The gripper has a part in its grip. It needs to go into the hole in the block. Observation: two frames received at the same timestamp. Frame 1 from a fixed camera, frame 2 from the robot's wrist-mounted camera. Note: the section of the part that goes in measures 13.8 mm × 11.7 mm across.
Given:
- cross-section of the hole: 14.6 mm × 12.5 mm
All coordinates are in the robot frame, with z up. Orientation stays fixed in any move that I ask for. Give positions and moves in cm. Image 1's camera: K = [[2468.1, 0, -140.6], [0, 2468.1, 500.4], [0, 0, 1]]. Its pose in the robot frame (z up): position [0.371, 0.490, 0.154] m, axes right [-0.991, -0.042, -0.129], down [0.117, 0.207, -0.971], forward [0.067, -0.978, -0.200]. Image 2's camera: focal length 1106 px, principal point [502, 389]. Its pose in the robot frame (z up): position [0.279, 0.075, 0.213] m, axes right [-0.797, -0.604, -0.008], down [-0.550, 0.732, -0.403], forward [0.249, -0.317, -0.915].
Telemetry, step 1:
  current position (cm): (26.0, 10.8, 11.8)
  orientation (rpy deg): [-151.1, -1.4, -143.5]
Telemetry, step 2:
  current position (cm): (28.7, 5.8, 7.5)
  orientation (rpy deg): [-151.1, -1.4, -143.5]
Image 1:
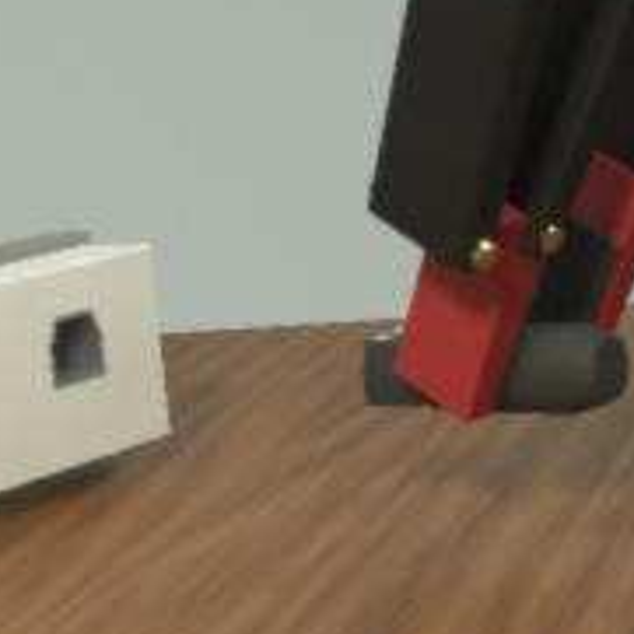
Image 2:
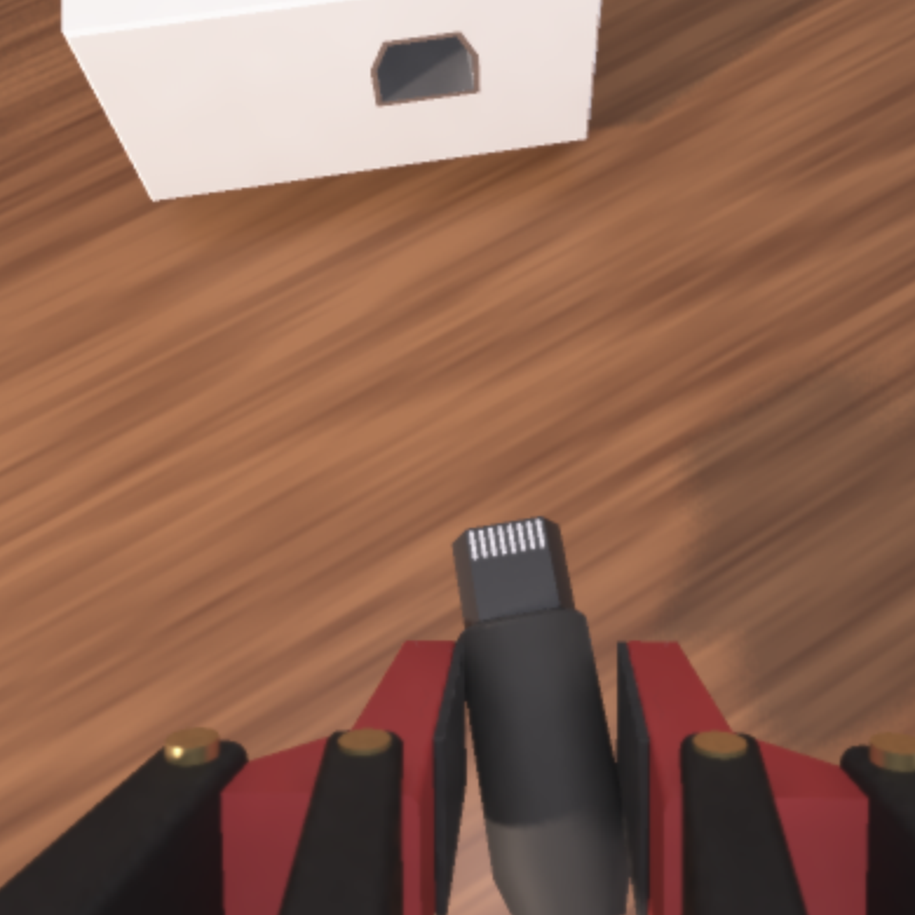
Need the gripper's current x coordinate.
28.7
